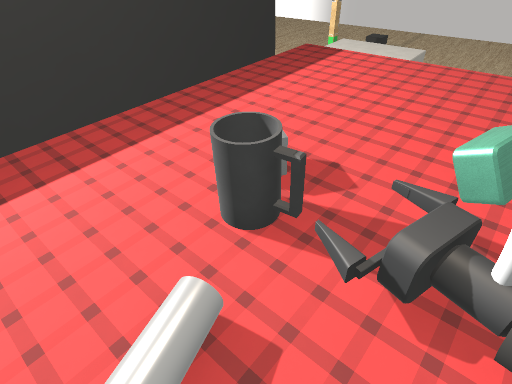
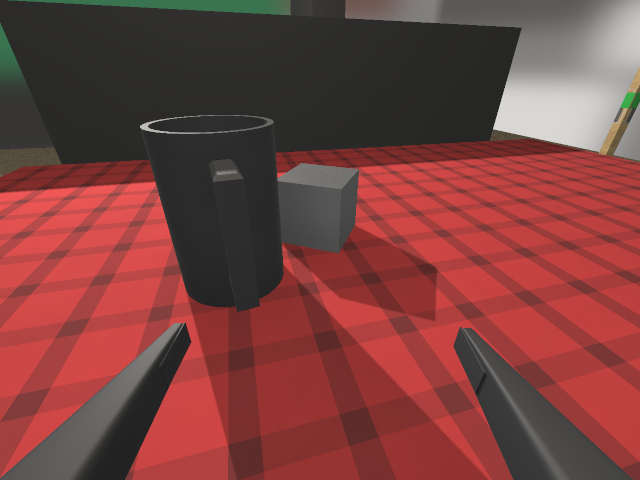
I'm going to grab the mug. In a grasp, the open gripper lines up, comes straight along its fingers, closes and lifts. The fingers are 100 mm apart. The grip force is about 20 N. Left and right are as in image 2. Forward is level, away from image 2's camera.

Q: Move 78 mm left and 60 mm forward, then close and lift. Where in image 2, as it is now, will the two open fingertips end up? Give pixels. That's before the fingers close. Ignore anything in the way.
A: (89, 247) and (270, 250)

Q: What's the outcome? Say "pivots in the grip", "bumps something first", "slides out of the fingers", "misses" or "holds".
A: holds

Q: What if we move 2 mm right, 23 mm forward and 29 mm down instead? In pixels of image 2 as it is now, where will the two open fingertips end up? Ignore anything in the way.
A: (224, 338) and (428, 341)

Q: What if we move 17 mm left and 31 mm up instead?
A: (114, 263) and (426, 267)

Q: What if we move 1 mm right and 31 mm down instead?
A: (205, 383) and (440, 387)

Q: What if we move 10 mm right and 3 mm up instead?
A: (212, 325) and (484, 330)

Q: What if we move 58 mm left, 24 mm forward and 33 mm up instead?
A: (44, 223) and (301, 226)

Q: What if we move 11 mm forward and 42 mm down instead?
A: (216, 376) and (425, 380)

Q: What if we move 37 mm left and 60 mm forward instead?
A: (163, 248) and (344, 250)

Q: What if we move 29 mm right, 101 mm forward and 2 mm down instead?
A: (289, 219) and (437, 221)
